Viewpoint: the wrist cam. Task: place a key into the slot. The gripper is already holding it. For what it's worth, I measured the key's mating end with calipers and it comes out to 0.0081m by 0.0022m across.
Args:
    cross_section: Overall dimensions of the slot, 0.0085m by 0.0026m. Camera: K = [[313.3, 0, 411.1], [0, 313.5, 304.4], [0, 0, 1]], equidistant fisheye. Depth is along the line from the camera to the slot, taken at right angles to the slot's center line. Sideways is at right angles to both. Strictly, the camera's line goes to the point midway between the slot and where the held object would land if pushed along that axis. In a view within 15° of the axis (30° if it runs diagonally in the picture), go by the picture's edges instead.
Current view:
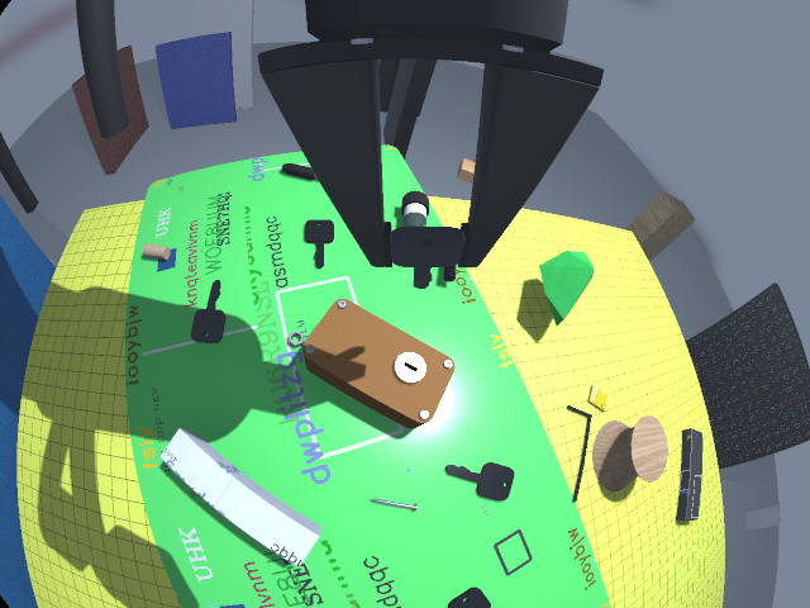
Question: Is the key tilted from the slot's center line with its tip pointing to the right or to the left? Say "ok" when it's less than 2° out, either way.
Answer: right
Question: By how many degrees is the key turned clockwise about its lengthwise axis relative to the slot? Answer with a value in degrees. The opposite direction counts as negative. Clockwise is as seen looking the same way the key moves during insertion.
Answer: -28
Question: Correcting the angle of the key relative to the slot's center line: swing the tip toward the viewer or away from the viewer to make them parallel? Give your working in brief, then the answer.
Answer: Tip at (422, 286)
50 mm back along its center line: (428, 232)
If it were straight, that would be at (460, 210)
The difference has a component of 29.2 px toward the viewer
At about 1.98 px/mm, that's 29.2 / 1.98 = 14.7 mm
Its tail end leans asin(14.7 / 50) = 17° that way, so its tip points away from the viewer
Final answer: toward
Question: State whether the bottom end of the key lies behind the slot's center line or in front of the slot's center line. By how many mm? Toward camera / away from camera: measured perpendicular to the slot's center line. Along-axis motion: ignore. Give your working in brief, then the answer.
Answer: Tip at (422, 286), slot at (410, 366)
Gap along the axis ≈ 54.6 mm
Pushed straight in, it lands at (398, 333)
Its miss has a component of 21.9 px away from the viewer
Scale that way ≈ 1.5 px/mm
Offset = 21.9 / 1.5 = 14.6 mm
Final answer: behind, 14.6 mm
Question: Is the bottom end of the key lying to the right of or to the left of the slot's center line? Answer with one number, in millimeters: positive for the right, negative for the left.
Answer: -16.7
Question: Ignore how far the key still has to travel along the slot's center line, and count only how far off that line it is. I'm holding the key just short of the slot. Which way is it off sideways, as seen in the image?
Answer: Left.
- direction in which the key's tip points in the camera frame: [-0.01, 0.30, 0.96]
